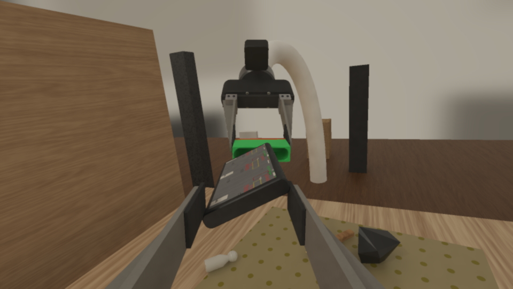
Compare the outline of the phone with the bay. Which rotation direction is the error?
Counterclockwise
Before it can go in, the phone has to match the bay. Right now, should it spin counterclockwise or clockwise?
clockwise
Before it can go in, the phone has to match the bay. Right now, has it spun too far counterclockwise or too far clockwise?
counterclockwise
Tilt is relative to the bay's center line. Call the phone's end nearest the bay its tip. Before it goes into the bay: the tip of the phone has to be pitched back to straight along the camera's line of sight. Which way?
Toward the lens
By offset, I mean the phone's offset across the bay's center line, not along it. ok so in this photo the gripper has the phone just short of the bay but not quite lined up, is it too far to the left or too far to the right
too far to the left
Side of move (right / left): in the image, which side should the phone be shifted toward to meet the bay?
Right
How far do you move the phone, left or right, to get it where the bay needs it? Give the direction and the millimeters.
15 mm right
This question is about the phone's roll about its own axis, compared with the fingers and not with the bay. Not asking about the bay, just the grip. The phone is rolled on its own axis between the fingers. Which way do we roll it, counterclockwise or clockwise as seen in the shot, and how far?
Clockwise, 26°
